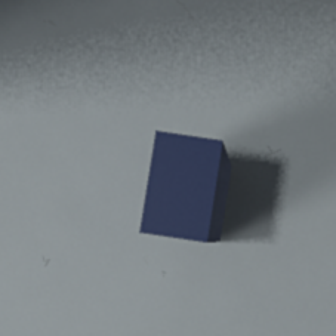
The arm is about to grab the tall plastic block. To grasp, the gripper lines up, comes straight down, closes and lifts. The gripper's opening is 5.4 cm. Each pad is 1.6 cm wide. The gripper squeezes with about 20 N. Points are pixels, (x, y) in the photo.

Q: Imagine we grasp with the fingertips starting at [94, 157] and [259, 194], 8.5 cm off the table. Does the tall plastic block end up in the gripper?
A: No.
